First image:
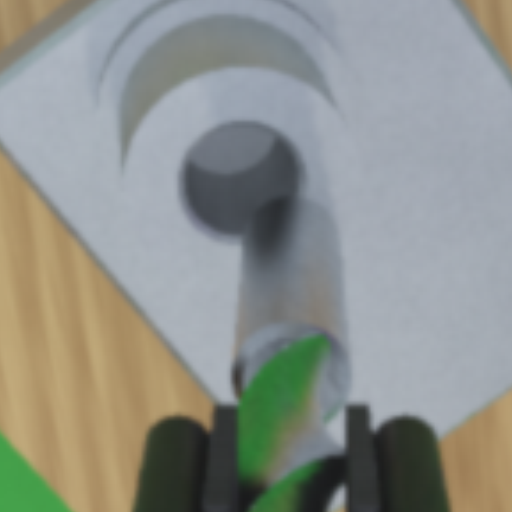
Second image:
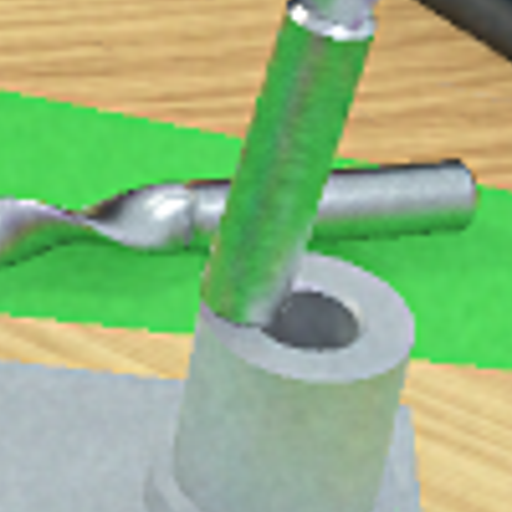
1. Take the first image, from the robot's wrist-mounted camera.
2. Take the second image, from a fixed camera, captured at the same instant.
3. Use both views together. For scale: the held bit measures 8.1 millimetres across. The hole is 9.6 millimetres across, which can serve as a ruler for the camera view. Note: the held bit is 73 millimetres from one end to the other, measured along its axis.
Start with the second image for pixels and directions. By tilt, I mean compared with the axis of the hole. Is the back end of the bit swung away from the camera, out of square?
Yes
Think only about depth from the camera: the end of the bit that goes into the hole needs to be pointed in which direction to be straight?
Away from the camera
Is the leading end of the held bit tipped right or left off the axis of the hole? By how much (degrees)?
5 degrees left
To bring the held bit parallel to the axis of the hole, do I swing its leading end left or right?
right
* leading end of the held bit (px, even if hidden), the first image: (291, 240)
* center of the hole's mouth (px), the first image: (242, 183)
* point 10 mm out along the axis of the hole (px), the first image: (252, 223)
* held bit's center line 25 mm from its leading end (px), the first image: (291, 342)
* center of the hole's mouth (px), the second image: (307, 315)
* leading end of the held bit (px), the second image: (239, 306)
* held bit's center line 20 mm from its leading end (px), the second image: (296, 127)
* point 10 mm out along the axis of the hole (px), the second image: (326, 229)
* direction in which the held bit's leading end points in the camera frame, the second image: [-0.13, 0.82, 0.55]
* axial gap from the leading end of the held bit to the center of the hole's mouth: 0.5 mm
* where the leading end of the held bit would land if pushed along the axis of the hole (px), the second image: (239, 310)
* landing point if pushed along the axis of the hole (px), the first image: (291, 238)
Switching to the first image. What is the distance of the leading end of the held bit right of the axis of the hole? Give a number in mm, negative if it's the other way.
2.6
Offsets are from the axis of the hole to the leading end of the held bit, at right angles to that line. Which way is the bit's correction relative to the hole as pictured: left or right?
Left
